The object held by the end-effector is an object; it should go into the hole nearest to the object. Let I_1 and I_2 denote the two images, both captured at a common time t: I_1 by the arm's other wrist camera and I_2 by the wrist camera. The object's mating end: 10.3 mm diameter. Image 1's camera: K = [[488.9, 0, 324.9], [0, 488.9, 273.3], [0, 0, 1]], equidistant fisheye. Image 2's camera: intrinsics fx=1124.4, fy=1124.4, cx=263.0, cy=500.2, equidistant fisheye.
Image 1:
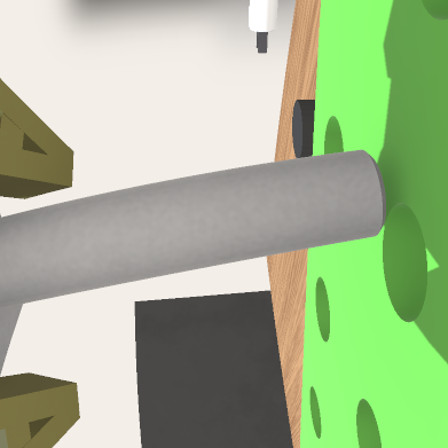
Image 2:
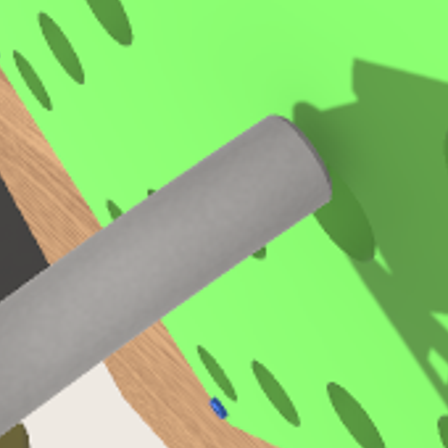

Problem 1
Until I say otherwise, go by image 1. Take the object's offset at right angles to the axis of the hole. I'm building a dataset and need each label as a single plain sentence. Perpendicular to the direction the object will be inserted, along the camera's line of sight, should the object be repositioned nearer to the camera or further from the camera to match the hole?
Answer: It should be repositioned nearer to the camera.
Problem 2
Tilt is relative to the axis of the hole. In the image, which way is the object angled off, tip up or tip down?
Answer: Tip up
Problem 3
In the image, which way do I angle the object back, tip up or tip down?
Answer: Tip down
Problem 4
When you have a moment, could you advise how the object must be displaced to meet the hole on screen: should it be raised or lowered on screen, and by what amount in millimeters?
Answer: Lowered, 8.2 mm
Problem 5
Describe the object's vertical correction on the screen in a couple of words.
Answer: Move it down
